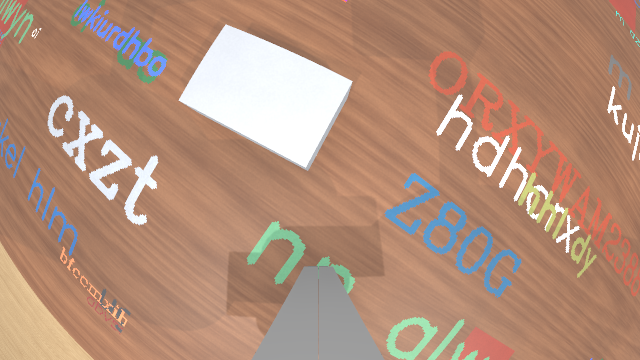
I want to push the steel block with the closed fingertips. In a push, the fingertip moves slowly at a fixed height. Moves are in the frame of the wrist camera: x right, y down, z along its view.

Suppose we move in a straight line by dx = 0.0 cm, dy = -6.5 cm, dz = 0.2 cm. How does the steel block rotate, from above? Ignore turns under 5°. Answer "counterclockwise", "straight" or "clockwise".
counterclockwise

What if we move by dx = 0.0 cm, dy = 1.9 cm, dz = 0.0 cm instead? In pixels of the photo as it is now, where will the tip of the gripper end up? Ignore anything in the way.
[318, 316]

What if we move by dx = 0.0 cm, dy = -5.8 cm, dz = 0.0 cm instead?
[318, 125]
